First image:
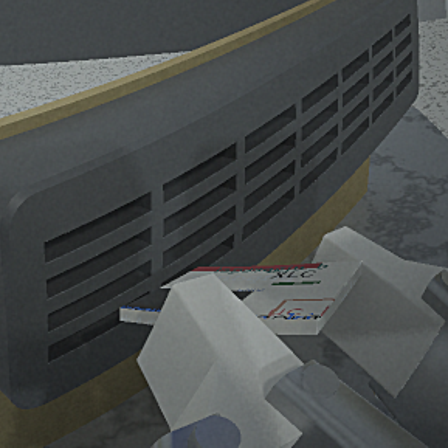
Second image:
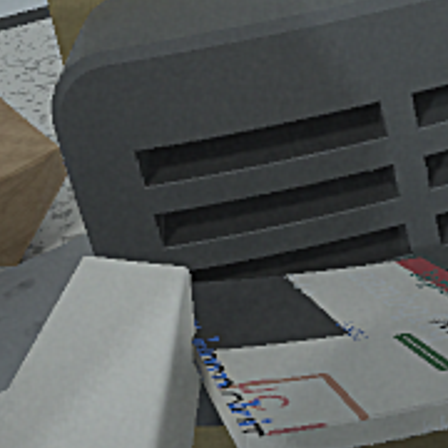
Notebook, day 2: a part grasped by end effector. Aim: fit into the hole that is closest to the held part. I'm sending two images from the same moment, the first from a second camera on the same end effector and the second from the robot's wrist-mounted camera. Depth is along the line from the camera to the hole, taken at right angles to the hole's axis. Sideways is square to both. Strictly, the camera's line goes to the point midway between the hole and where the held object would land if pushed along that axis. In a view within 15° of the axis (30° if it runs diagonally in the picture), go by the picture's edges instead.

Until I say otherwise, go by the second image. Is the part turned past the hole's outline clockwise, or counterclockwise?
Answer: clockwise
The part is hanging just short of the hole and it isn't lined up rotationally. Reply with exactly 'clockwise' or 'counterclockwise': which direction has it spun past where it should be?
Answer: clockwise
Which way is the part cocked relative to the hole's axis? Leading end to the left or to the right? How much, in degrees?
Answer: 12° left
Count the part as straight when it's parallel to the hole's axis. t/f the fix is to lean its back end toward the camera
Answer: false
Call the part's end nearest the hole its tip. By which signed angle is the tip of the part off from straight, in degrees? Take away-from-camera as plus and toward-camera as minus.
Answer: +13°
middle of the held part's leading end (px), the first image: (162, 292)
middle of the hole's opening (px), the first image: (103, 262)
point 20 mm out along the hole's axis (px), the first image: (180, 300)
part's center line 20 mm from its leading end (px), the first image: (269, 295)
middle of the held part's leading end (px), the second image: (297, 284)
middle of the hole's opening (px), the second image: (278, 209)
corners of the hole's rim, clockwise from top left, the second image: (154, 215), (393, 165), (400, 197), (164, 248)
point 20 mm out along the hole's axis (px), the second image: (303, 308)
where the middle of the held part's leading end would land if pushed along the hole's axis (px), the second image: (278, 209)
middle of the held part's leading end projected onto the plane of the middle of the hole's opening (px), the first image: (103, 262)
